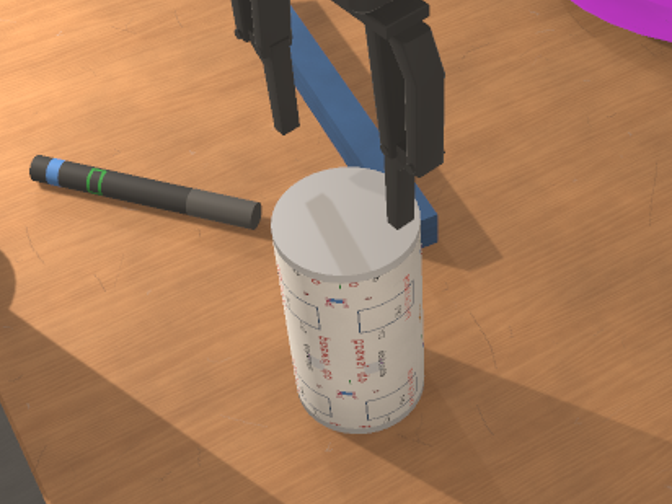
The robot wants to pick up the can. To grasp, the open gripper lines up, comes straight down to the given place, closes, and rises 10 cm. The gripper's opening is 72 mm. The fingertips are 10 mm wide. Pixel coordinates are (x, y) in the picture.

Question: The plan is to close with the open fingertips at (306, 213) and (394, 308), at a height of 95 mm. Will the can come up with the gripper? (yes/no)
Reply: yes
